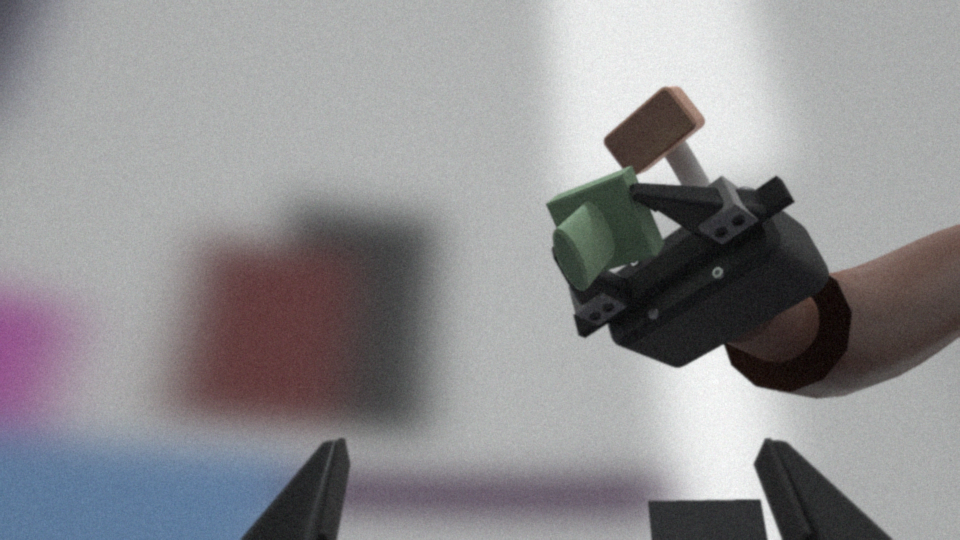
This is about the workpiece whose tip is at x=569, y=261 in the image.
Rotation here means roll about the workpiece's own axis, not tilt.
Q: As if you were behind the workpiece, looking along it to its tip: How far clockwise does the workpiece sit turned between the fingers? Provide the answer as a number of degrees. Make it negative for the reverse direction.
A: -17.3
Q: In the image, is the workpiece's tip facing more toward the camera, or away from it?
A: toward
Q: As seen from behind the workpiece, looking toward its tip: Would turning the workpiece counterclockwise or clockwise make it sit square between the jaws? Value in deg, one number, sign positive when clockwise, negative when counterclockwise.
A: 17.3
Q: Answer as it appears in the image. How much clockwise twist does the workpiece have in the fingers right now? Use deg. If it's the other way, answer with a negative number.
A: 17.3
